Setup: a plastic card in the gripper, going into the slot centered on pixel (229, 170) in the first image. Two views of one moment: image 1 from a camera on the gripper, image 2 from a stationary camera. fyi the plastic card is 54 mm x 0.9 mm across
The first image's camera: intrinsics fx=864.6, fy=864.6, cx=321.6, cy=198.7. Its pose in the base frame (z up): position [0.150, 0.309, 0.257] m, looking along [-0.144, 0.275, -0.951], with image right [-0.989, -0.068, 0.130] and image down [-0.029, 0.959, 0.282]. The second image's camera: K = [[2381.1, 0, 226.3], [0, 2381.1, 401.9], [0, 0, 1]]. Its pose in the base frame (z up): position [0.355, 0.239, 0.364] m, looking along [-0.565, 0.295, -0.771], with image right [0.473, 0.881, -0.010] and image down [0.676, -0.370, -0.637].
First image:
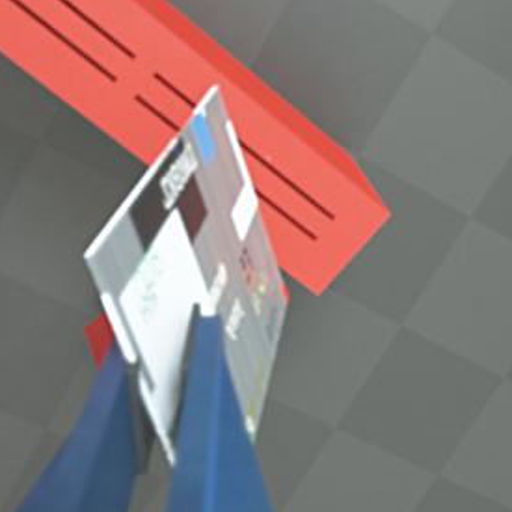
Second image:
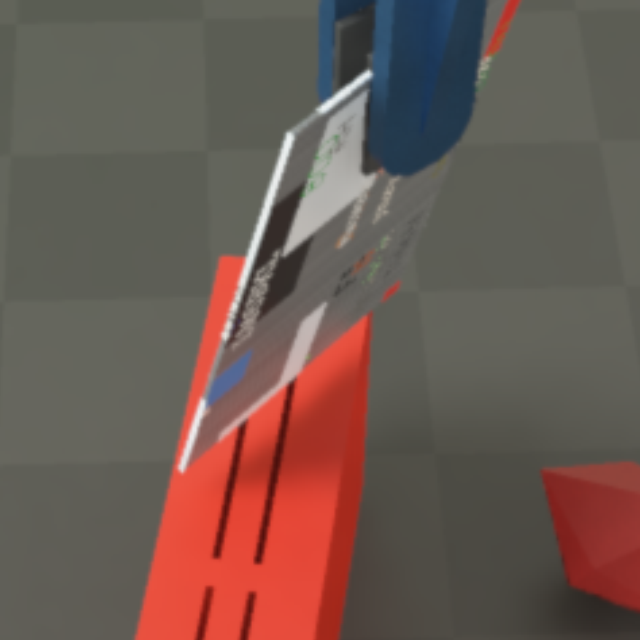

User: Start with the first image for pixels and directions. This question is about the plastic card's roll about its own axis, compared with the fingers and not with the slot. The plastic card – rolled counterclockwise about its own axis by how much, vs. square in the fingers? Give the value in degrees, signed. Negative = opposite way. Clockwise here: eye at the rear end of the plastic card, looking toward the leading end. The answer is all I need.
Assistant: 14
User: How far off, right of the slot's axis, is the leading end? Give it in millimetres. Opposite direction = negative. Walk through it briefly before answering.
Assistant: Leading end at [252, 196], slot at [229, 170]
Gap along the axis ≈ 5.4 mm
Pushed straight in, it lands at [251, 190]
Its miss has a component of 19.2 px right
Scale that way ≈ 4.27 px/mm
Offset = 19.2 / 4.27 = 4.5 mm
=> 4.5
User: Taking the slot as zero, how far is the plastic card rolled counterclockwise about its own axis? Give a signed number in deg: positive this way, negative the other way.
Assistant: -33
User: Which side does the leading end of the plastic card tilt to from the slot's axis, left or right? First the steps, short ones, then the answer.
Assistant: Leading end at [252, 196]
50 mm back along its center line: [210, 301]
If it were straight, that would be at [268, 276]
The difference has a component of 61.8 px left
At about 5.71 px/mm, that's 61.8 / 5.71 = 10.8 mm
Its rear end leans asin(10.8 / 50) = 12° that way, so its leading end points right
=> right
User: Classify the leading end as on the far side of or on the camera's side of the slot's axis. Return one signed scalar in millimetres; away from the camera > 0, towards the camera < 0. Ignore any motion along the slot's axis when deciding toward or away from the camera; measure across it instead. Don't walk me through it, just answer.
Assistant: 5.6
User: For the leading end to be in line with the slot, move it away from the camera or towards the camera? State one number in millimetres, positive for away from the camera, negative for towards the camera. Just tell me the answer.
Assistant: -5.6
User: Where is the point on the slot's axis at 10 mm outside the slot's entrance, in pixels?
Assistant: [230, 181]
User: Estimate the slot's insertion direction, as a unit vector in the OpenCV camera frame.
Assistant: [-0.13, -0.28, 0.95]
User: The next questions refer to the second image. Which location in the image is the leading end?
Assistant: [291, 376]
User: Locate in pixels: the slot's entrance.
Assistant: [282, 430]
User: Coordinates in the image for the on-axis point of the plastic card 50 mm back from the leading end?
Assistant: [360, 193]
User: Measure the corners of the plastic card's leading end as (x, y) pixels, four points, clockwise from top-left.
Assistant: [184, 464], [387, 291], [391, 294], [188, 467]
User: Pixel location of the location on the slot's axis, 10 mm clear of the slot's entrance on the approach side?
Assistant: [283, 391]
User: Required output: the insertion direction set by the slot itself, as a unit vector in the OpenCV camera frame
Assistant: [0.01, 0.64, 0.77]
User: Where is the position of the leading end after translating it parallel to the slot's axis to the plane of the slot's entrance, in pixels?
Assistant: [291, 397]
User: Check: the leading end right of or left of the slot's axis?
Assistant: right
